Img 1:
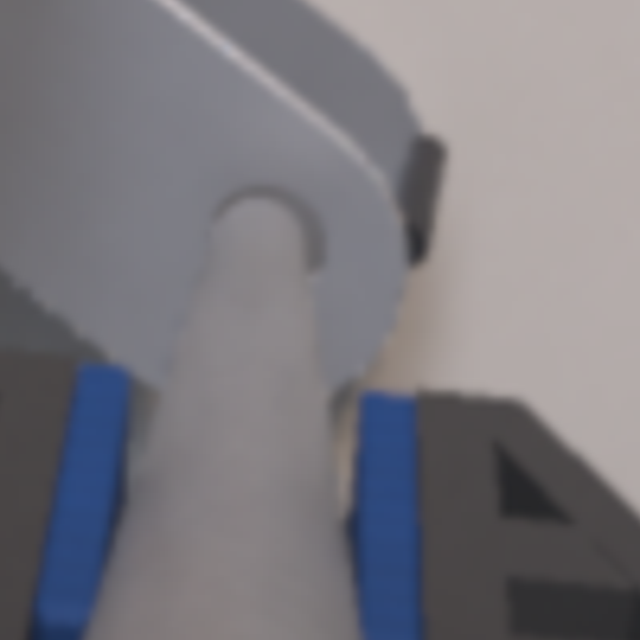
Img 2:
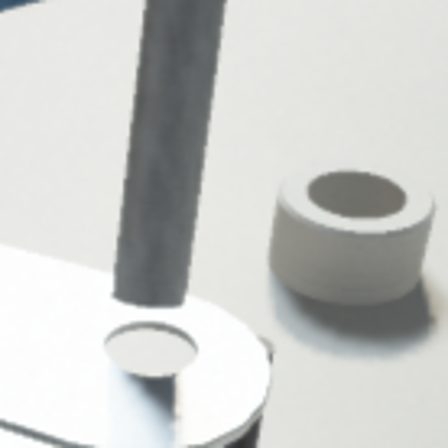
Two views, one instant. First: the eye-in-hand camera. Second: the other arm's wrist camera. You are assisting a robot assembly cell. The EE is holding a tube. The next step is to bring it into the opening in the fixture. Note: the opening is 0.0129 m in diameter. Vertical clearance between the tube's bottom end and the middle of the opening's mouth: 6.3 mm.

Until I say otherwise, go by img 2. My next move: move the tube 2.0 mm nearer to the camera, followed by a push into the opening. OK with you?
Not yet. Swing the tube's rear end 19° nearer to the camera, pivoting on its tip. Then make that move, and guide it straight in.

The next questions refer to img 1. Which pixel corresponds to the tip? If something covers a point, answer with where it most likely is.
(256, 245)

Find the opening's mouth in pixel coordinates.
(267, 241)

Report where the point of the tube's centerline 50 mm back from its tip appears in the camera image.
(251, 307)

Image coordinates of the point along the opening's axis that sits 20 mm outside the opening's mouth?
(238, 320)

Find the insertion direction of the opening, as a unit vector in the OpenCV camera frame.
[0.22, -0.25, 0.94]

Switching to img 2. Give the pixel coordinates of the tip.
(148, 299)

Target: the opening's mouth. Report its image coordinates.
(150, 347)

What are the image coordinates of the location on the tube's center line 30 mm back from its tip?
(176, 70)

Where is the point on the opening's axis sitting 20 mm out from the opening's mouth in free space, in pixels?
(163, 219)

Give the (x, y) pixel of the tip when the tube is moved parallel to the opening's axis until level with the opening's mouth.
(144, 338)

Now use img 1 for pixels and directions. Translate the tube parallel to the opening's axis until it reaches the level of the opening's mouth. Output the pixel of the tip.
(265, 222)
